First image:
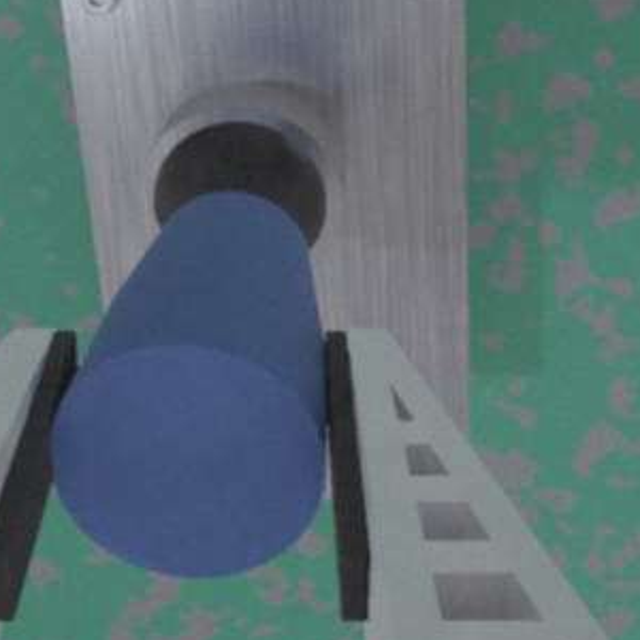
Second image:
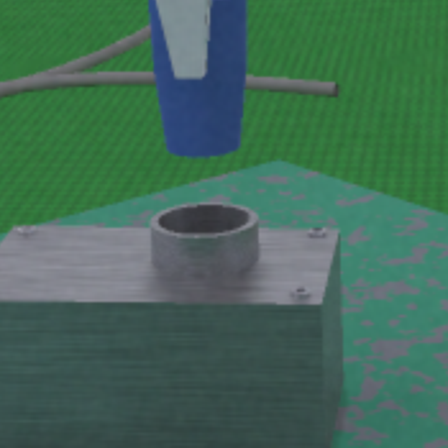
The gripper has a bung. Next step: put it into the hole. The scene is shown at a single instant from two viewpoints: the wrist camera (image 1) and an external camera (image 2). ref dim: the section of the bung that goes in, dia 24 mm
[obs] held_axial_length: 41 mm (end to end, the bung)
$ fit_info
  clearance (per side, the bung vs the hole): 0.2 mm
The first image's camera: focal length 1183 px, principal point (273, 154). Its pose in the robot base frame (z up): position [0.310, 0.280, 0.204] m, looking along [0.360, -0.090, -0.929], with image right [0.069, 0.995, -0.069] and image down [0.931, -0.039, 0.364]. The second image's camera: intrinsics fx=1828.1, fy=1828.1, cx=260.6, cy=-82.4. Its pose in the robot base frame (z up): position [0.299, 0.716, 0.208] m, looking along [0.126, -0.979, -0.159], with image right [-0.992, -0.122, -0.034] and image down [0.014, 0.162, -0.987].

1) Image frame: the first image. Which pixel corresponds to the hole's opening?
(239, 203)
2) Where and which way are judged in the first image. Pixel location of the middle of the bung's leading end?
(232, 263)
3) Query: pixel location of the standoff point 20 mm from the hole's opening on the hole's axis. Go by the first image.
(223, 268)
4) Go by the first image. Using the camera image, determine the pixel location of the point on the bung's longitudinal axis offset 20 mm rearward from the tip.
(213, 346)
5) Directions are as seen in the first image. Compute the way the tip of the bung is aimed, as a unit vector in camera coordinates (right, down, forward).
[0.07, -0.36, 0.93]
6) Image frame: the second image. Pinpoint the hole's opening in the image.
(204, 219)
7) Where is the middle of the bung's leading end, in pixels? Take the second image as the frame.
(203, 146)
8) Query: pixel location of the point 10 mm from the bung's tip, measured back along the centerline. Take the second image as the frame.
(201, 109)
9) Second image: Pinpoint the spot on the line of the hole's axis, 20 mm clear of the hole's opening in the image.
(201, 145)
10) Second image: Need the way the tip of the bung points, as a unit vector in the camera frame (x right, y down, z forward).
[0.03, 0.99, 0.16]
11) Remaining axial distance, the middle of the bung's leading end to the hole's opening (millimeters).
20.1 mm
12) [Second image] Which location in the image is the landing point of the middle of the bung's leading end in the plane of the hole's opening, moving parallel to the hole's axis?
(206, 220)
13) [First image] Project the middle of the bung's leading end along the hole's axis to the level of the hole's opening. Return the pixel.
(247, 198)
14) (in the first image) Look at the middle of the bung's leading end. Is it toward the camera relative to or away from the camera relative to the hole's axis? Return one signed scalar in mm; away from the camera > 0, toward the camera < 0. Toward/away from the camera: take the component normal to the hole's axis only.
-1.1
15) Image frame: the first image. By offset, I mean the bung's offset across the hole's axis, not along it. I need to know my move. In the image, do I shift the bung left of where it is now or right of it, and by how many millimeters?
Left of it, 0.9 mm
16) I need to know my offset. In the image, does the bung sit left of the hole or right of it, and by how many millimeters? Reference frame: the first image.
Right of it, 0.9 mm
